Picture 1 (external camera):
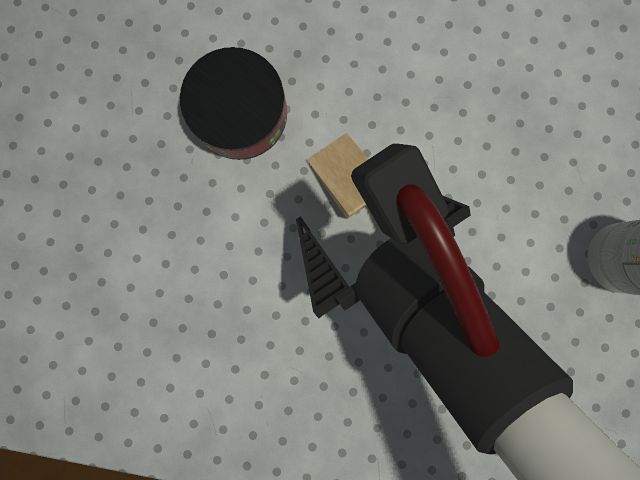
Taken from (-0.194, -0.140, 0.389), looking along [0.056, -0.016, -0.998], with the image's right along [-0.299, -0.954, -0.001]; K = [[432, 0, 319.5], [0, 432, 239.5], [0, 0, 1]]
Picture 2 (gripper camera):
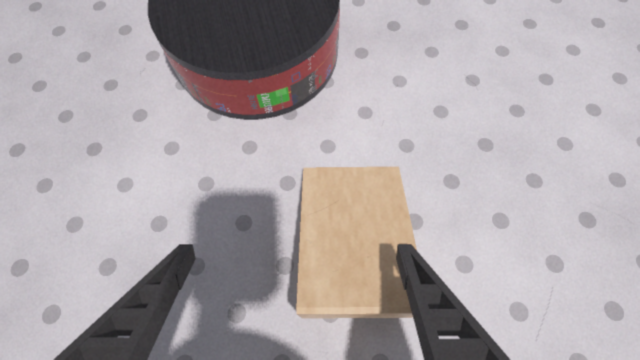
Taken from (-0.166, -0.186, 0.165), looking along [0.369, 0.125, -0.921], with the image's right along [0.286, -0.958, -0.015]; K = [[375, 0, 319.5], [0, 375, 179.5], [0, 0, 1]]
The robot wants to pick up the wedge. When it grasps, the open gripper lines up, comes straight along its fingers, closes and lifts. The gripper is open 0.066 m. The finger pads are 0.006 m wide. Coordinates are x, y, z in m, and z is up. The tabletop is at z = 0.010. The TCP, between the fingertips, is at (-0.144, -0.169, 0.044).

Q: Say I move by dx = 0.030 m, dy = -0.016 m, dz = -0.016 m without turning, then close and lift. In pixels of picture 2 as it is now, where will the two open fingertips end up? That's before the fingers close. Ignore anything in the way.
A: (275, 197) and (445, 197)

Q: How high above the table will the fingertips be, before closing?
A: 0.018 m

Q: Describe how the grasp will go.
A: The fingers miss it, and close on air.
